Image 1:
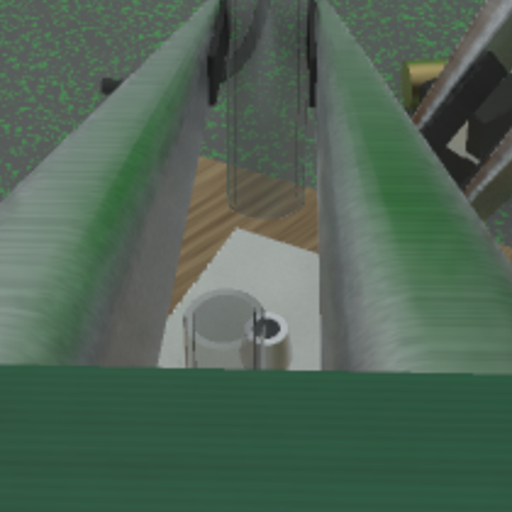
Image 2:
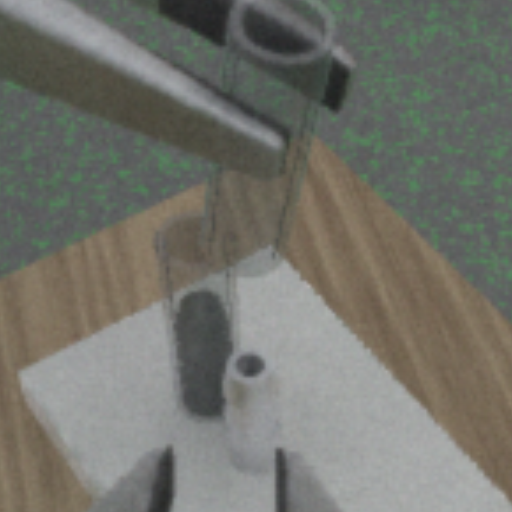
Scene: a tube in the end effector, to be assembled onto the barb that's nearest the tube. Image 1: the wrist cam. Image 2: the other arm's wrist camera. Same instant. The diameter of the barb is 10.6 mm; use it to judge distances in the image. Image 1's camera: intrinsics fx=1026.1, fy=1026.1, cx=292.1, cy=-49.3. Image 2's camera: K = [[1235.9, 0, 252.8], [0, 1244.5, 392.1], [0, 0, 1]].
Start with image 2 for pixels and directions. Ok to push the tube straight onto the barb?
Not yet. Swing the tube's top 8.5° left and 6.1° to the far side, pivoting on its bottom. Then guide it straight on.
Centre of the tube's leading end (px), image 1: (265, 200)
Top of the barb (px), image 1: (266, 328)
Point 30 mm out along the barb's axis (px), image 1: (266, 202)
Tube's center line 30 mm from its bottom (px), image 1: (267, 42)
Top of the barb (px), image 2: (250, 365)
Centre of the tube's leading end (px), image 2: (243, 243)
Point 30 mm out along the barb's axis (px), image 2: (243, 246)
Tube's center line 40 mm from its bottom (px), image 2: (278, 52)
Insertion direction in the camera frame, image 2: [0.03, 0.61, 0.79]
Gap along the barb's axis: 30.5 mm
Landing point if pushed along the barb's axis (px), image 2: (250, 364)
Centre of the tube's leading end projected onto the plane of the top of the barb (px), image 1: (265, 328)
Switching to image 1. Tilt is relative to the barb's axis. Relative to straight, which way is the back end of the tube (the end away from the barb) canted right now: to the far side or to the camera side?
Far side
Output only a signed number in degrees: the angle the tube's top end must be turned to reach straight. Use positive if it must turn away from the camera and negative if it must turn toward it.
-10.5
